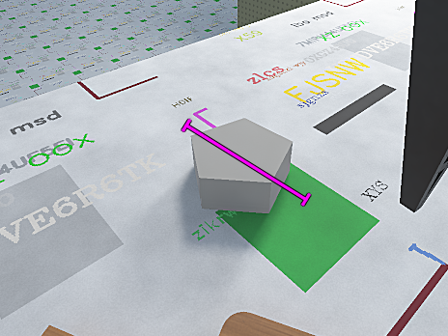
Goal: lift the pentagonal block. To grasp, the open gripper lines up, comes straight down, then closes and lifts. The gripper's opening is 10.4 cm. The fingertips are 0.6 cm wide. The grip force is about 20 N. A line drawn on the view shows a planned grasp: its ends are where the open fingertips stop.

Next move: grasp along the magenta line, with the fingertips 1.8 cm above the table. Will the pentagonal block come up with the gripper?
Yes
